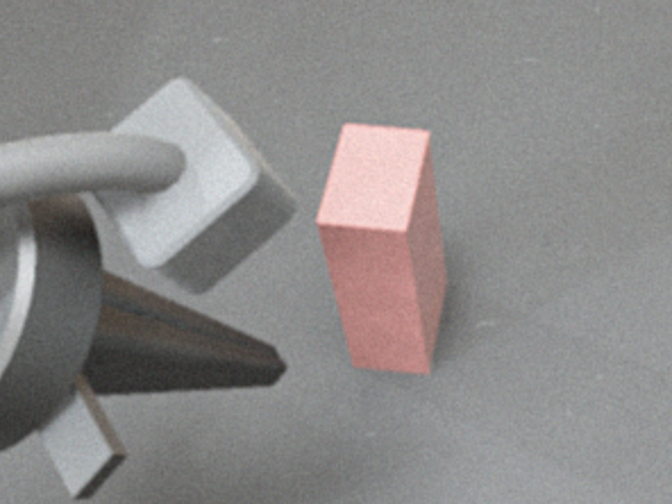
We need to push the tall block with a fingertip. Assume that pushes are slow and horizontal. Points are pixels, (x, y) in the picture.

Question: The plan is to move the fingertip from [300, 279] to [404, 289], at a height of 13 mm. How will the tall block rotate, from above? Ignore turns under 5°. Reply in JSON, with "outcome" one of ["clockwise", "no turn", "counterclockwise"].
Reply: {"outcome": "clockwise"}
